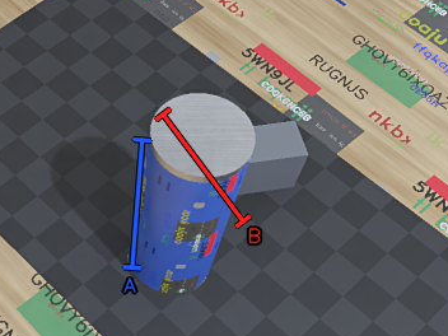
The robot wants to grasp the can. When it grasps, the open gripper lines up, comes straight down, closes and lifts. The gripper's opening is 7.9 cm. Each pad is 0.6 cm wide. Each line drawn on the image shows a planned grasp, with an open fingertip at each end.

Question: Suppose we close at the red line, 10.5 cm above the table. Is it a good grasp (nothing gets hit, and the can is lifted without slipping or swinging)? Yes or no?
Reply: Yes
